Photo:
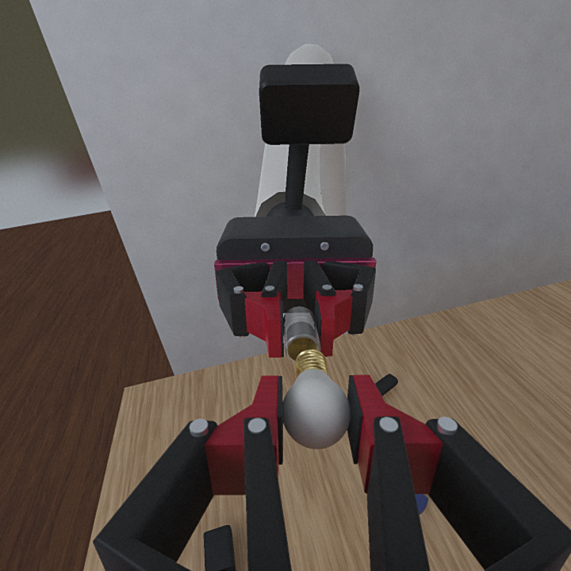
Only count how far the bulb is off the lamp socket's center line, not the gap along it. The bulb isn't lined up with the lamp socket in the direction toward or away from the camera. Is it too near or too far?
Too near
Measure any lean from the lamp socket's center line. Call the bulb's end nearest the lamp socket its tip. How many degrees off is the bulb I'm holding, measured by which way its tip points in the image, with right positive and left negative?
2°
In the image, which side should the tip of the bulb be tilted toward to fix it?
Left
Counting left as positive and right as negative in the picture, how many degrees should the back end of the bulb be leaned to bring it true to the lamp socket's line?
-2°
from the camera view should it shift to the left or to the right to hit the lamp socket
to the left
